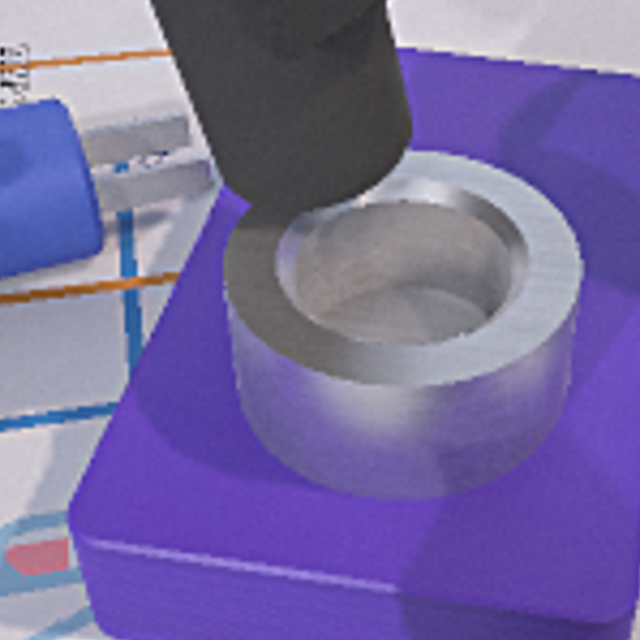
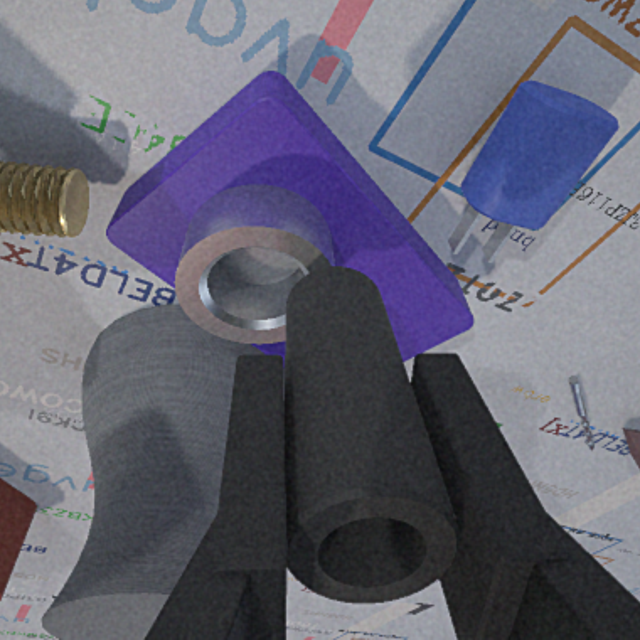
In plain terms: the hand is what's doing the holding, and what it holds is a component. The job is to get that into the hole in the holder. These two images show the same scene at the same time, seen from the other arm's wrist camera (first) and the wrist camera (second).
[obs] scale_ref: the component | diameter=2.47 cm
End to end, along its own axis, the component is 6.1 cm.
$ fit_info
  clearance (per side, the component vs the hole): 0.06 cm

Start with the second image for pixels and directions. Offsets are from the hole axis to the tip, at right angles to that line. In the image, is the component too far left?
No

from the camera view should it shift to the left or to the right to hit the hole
to the left

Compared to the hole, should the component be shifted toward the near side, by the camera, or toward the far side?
Toward the near side, 2 mm.

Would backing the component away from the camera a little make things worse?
Yes

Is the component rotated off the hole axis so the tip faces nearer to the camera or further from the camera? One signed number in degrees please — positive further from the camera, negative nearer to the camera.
13

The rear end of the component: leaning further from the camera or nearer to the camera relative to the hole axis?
nearer

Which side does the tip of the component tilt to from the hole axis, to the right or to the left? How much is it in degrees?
0°
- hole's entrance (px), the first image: [403, 256]
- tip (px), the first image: [313, 136]
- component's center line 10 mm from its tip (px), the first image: [294, 75]
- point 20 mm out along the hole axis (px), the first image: [403, 113]
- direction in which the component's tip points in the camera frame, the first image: [0.12, 0.61, 0.78]
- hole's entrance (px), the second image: [256, 291]
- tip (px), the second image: [334, 309]
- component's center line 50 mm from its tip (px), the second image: [361, 484]
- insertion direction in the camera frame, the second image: [-0.03, -0.61, 0.79]
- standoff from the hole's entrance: 0.5 cm
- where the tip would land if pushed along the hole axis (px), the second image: [332, 295]
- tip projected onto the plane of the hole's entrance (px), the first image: [315, 170]
